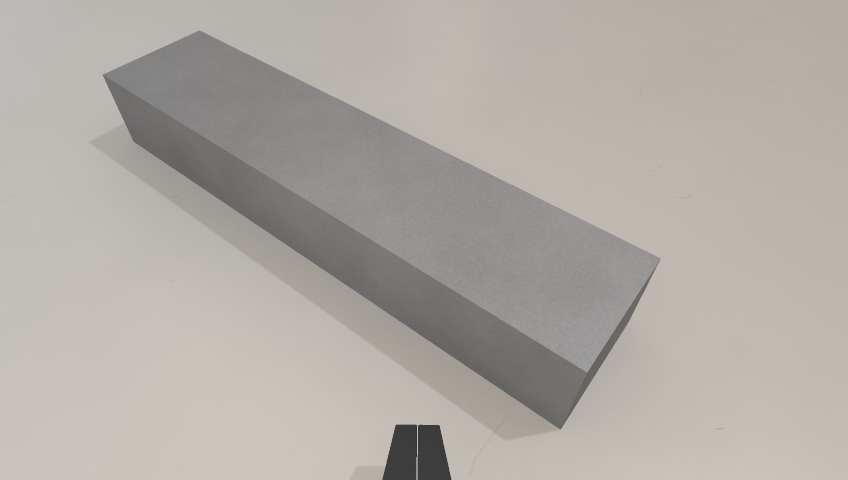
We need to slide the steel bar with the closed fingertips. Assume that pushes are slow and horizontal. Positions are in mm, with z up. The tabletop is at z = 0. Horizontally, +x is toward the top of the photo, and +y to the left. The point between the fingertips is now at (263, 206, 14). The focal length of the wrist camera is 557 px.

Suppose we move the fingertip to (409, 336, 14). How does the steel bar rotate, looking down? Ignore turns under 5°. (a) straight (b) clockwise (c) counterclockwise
a
